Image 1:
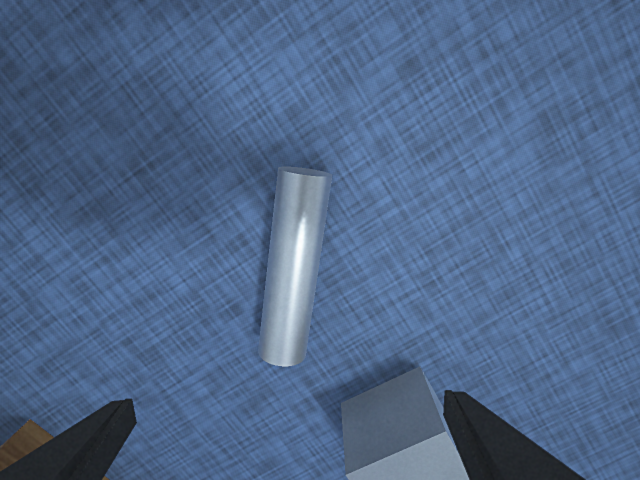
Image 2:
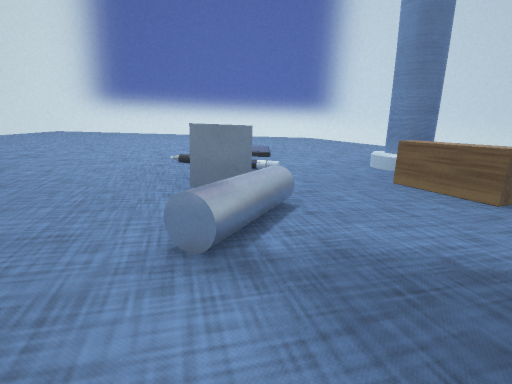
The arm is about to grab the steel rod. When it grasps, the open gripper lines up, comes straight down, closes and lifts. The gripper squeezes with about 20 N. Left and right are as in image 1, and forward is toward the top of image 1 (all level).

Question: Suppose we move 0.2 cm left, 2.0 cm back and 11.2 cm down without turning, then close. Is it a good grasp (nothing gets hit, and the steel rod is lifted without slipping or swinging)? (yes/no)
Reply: yes

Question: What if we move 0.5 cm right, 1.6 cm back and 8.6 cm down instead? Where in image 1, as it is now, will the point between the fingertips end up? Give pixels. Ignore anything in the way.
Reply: (317, 306)
